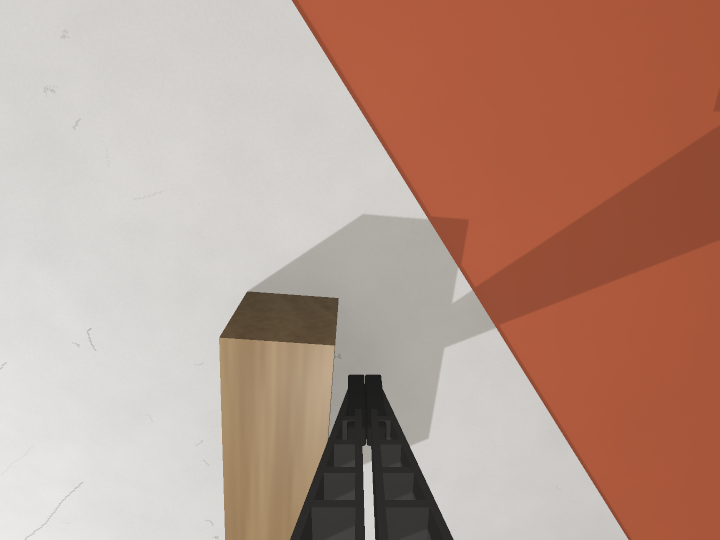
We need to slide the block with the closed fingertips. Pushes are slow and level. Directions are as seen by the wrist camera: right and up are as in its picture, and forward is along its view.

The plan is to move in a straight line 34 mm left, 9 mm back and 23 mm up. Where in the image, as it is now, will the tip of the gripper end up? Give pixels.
(276, 330)

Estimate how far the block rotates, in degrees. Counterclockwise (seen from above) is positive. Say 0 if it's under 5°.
33
